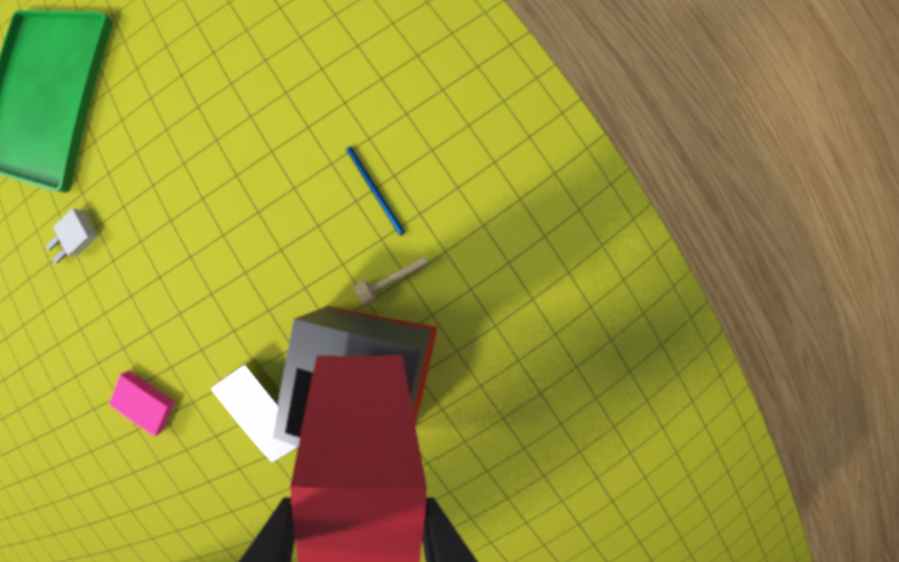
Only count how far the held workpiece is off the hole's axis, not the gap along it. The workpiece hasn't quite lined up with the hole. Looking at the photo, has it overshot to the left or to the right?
It has overshot to the right.
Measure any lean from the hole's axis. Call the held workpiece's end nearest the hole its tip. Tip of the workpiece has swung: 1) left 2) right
1
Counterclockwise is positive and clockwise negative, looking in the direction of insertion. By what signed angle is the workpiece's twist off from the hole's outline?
+10°
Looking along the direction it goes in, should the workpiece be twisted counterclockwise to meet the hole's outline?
No.
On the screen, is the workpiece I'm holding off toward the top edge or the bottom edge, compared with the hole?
top
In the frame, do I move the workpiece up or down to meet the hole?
down
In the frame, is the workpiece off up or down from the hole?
up
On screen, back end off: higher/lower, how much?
Lower, 13°
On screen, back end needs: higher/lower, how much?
Higher, 13°
